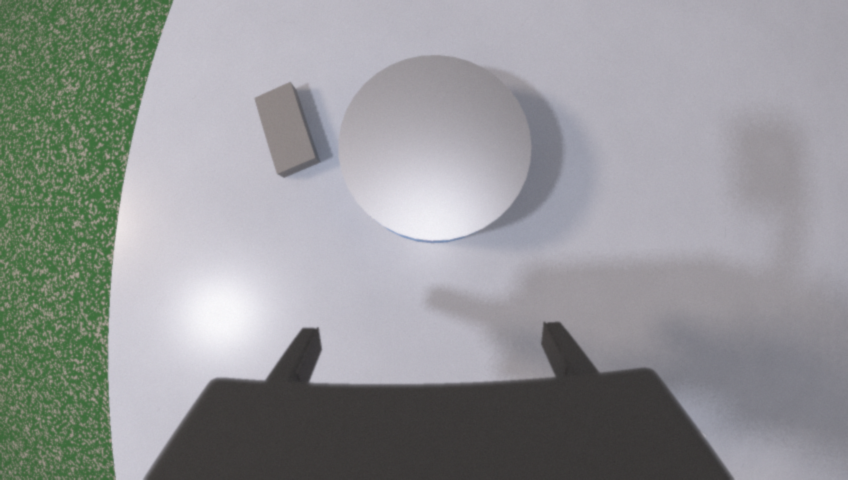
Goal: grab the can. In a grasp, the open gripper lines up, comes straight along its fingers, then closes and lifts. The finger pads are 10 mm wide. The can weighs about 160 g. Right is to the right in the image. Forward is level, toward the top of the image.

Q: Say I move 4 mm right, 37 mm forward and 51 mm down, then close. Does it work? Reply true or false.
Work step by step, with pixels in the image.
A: Open fingertips: (356, 242) and (524, 238)
Their height above the table: 14 mm
Way in: clear.
The fingers overlap it by 15 mm from their tips.
They meet a corner or a slope.
That's too steep for friction to hold.
Answer: false

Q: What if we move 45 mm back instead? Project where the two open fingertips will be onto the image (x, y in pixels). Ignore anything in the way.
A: (326, 451) and (536, 447)

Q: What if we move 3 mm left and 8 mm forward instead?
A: (313, 317) and (535, 312)

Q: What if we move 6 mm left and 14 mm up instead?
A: (293, 344) and (534, 340)

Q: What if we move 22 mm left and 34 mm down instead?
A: (292, 323) and (473, 321)

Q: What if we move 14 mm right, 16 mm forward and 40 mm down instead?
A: (372, 288) and (549, 283)

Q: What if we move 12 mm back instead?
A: (321, 368) and (541, 363)

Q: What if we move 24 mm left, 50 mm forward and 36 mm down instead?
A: (289, 210) and (468, 205)
